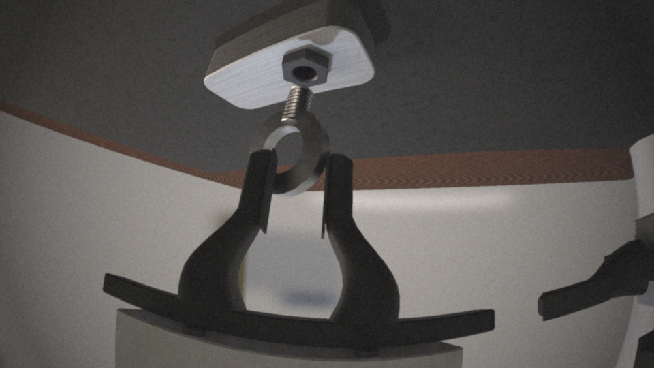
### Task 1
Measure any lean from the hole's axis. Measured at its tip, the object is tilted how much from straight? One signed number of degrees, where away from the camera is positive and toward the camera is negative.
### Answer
-4.2°
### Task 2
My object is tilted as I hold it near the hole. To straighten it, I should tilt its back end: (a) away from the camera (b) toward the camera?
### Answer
b
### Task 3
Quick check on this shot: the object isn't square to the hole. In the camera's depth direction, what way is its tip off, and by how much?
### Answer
Toward the camera, 4.2°
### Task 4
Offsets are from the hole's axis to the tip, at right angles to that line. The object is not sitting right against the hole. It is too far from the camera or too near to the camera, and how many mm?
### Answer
Too near to the camera, by 6.4 mm.
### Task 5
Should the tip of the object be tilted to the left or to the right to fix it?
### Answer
The tip should be tilted to the left.
